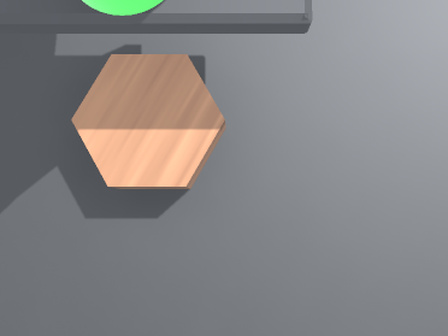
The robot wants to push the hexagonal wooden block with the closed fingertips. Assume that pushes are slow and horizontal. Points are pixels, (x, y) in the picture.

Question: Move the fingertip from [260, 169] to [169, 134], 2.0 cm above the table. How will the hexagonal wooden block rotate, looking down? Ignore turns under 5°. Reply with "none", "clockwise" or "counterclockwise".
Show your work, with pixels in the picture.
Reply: In the picture, it goes mostly left.
The center of mass is at [152, 124].
The push's line passes through the center of mass.
Pushing left, through the center of mass, slides it with almost no turn.
Answer: none
